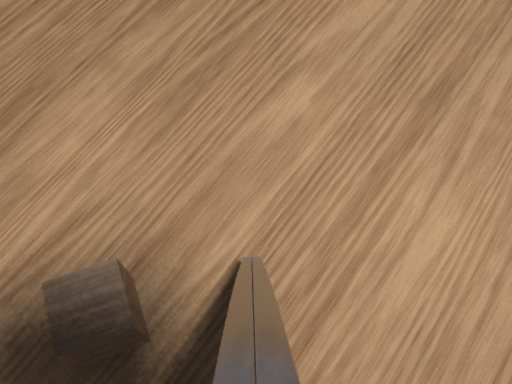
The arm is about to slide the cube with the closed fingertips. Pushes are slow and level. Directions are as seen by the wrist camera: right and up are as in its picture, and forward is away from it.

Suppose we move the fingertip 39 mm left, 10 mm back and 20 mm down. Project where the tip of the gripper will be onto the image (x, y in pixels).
(123, 334)

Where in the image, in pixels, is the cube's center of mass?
(98, 313)

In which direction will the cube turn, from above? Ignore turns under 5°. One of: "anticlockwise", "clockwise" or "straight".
clockwise
